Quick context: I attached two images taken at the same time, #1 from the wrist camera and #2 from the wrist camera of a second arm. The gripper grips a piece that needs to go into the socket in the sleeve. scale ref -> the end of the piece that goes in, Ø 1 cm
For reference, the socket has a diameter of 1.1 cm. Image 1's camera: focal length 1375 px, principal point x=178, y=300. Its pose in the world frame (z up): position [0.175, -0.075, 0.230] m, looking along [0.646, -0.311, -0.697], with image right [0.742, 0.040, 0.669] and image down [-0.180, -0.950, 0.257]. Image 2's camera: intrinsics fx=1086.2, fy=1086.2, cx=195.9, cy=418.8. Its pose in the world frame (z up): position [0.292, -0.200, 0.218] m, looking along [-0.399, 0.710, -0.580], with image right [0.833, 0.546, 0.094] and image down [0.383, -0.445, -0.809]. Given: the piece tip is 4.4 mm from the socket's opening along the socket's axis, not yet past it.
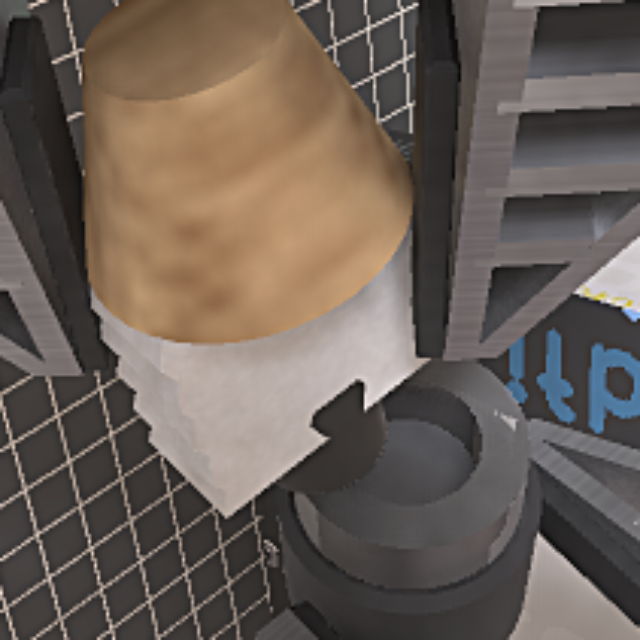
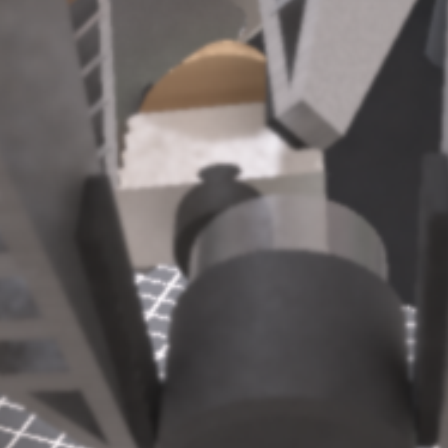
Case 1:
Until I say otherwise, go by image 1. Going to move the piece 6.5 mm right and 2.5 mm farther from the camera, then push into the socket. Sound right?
Not yet. Swing the piece's rear end 10° right and 7° closer to the camera, pivoting on its tip. Then make that move, and push it straight in.
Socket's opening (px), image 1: x=408, y=440
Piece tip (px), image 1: x=320, y=440
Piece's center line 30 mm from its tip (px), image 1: x=214, y=125
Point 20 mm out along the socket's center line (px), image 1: x=412, y=281
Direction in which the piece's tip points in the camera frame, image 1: [0.28, 0.68, 0.68]
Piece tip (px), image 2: x=222, y=253
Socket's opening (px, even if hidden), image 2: x=287, y=267
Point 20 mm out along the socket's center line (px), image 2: x=289, y=127
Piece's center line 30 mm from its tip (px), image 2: x=227, y=112
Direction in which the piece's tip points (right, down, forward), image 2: [-0.04, 0.67, -0.74]
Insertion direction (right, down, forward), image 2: [-0.06, 0.81, -0.58]
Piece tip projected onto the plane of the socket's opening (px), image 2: x=220, y=287
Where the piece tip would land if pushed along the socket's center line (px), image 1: x=322, y=470
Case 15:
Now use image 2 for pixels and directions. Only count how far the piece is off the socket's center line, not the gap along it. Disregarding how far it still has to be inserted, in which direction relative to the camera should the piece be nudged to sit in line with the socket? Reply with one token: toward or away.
toward
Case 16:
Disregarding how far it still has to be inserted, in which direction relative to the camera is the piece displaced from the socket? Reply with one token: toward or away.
away
